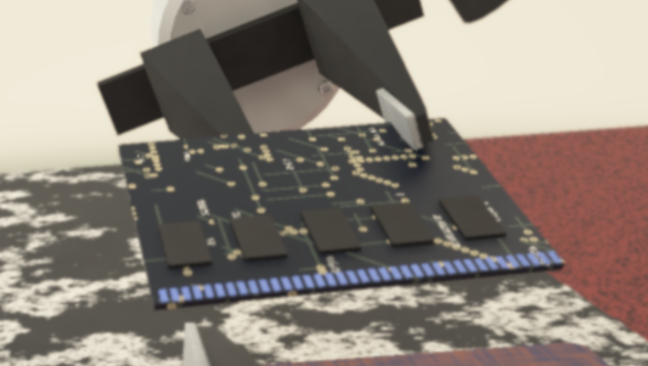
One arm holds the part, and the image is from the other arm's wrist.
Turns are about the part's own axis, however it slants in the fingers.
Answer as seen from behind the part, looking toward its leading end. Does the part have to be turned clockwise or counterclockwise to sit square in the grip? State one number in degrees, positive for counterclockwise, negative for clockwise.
-18
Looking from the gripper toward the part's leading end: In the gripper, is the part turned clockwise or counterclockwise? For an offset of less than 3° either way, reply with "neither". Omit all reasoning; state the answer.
Counterclockwise
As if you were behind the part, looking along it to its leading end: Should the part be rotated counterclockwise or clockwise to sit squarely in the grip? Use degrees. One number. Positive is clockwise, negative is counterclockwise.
+18
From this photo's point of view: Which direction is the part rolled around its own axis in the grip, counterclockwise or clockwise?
Clockwise
